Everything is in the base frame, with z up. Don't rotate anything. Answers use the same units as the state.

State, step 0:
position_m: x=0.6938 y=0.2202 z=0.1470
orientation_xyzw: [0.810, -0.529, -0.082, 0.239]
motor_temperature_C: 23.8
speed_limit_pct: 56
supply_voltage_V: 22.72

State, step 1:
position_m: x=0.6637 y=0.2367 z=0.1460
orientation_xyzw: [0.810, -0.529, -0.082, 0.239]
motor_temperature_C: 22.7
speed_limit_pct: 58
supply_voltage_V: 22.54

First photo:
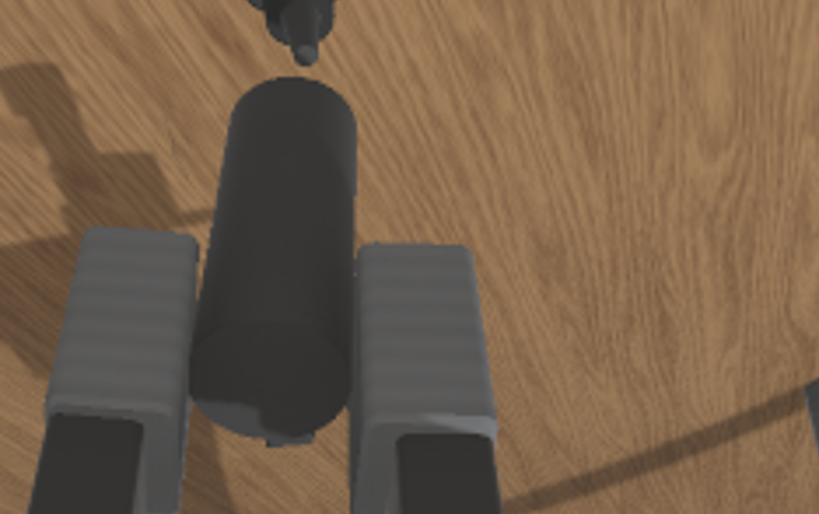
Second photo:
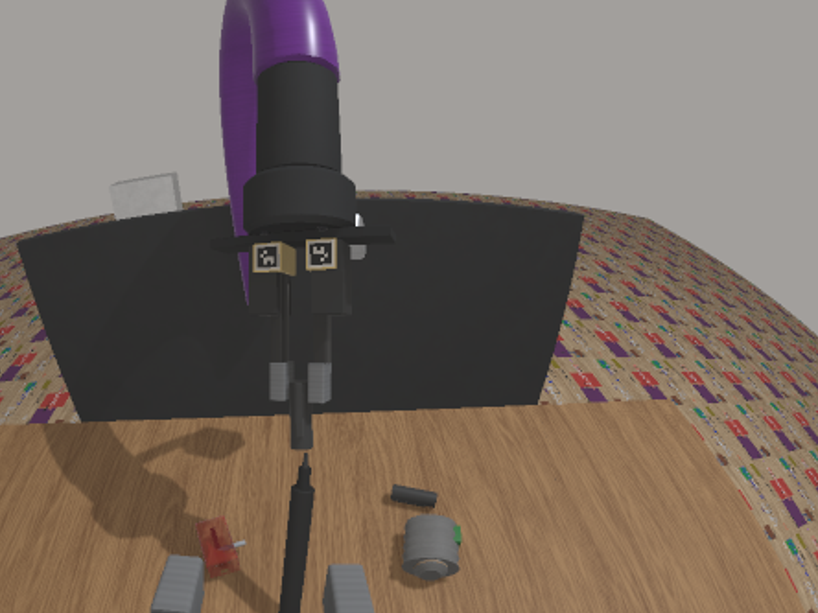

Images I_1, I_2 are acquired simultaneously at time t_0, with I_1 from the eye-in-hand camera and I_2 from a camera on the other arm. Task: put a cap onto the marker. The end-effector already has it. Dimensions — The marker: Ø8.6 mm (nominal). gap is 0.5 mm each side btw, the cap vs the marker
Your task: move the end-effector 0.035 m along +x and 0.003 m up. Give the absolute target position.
x=0.6987 y=0.2367 z=0.1490
